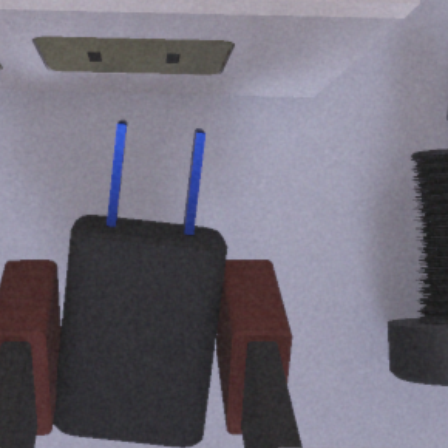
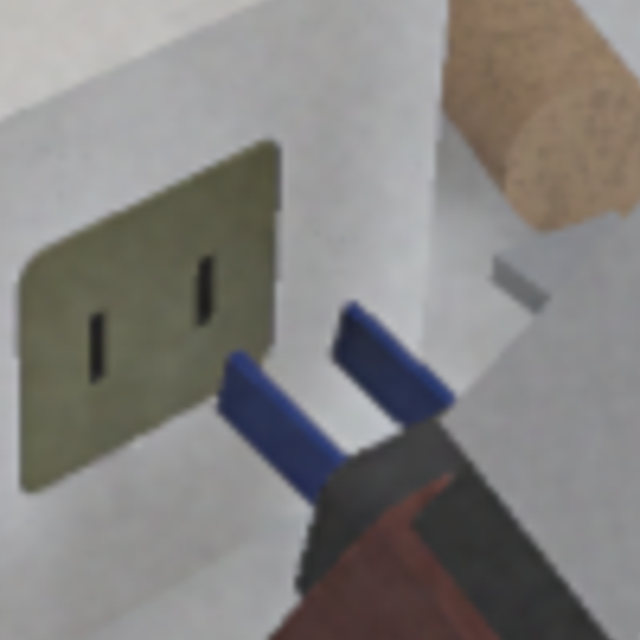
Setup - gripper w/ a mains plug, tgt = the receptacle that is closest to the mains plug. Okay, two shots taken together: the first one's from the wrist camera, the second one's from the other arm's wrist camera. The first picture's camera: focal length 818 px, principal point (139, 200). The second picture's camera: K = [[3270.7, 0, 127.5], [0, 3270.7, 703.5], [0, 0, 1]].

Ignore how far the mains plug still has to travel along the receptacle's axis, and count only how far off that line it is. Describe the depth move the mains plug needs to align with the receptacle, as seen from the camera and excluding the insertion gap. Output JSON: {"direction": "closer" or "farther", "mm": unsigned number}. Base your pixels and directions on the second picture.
{"direction": "closer", "mm": 3.6}
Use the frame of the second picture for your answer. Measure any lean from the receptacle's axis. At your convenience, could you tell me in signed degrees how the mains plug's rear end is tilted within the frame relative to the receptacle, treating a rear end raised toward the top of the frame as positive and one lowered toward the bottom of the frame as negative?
-12°
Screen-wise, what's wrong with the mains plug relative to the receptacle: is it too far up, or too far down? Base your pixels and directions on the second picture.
It's too far up on the screen.
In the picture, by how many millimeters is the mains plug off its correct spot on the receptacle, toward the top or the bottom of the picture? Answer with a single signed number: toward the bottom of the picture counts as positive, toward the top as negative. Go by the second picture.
-3.0 mm
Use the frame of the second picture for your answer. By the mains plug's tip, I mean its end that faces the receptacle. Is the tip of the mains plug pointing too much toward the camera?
Yes
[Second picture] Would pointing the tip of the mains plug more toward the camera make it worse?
Yes
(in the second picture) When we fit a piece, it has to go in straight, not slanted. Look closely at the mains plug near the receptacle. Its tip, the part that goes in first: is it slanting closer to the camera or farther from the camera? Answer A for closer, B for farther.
A
